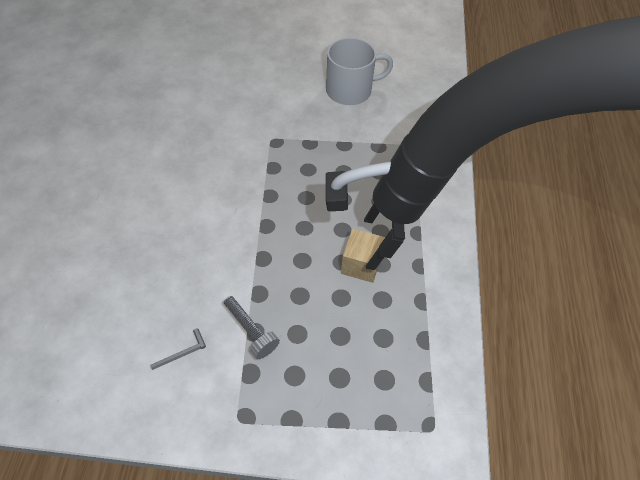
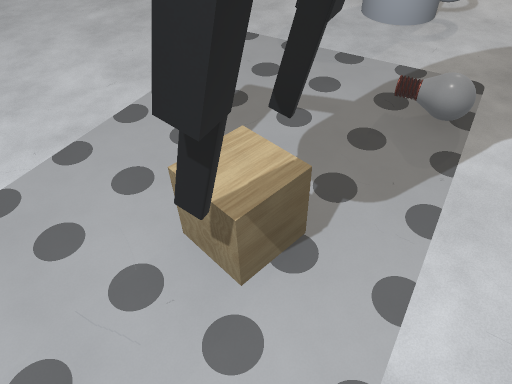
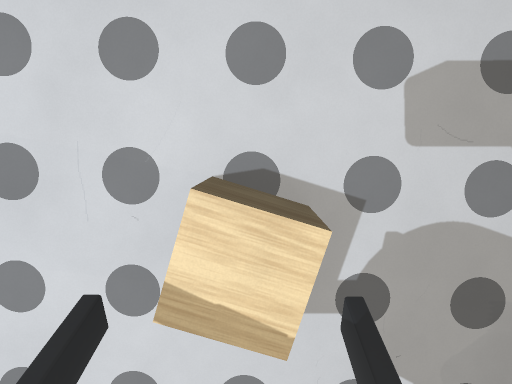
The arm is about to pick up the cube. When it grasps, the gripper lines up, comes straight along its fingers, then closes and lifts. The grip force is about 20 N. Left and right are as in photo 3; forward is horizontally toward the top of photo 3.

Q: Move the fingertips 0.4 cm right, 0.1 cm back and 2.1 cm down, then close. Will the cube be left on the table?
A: No

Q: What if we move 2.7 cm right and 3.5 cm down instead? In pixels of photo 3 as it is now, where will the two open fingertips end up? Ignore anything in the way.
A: (212, 268) and (386, 269)
